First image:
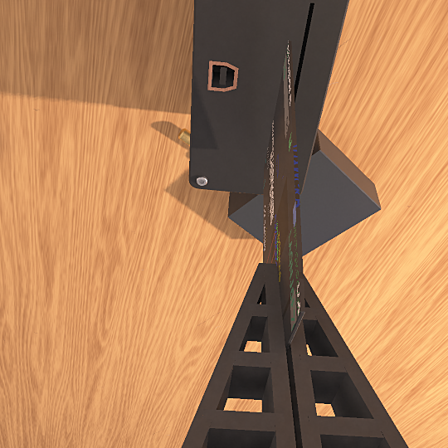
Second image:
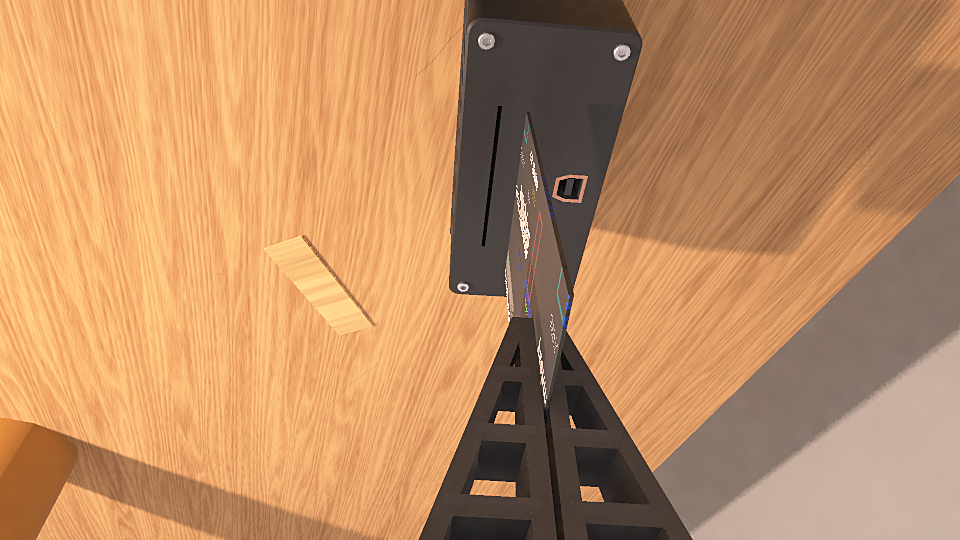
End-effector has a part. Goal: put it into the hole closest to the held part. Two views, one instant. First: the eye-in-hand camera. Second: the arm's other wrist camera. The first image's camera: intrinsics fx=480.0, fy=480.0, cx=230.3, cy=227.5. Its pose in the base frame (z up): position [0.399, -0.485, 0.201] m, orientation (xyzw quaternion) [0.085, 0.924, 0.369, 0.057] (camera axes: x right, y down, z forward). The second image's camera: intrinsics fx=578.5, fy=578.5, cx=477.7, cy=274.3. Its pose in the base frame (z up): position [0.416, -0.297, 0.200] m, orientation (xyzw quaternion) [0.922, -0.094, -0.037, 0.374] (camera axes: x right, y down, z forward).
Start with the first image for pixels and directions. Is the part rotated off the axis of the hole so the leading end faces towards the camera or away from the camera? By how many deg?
towards, 10°

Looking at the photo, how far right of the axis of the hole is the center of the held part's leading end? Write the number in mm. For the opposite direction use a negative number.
-7.8

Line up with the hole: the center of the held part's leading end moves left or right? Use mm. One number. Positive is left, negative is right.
-7.8

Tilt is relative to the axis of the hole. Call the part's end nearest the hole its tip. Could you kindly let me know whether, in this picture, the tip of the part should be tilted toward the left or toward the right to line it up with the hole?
The tip should be tilted toward the left.

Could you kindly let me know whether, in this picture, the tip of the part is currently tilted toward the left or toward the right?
The tip is tilted toward the right.

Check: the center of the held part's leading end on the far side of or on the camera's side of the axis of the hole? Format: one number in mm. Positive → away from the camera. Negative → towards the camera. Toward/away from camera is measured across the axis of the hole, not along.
2.5

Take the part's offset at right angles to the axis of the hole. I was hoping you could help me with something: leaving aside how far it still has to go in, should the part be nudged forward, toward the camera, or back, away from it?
forward
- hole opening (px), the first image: [296, 84]
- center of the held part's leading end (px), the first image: [275, 113]
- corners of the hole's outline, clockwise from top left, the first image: [309, 6], [313, 6], [286, 147], [282, 147]
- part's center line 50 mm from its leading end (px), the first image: [277, 236]
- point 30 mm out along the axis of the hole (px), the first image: [302, 131]
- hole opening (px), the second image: [490, 183]
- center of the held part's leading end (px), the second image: [516, 199]
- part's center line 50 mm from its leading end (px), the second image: [529, 297]
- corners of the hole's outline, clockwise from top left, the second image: [497, 108], [502, 109], [485, 244], [481, 244]
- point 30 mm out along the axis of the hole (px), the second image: [492, 244]
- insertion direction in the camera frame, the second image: [0.00, -0.70, 0.72]
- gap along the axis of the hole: 13.6 mm
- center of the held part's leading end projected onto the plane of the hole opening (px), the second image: [514, 173]
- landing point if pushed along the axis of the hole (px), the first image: [274, 93]

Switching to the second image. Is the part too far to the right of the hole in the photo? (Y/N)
Y

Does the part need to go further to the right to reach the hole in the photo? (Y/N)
N
